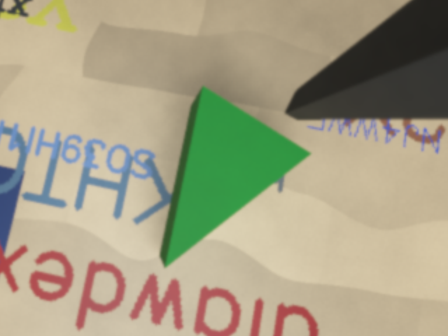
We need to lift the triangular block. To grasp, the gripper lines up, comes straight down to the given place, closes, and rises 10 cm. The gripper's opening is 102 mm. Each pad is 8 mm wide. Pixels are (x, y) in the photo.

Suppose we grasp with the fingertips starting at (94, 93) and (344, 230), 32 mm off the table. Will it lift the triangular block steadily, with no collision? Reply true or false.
true
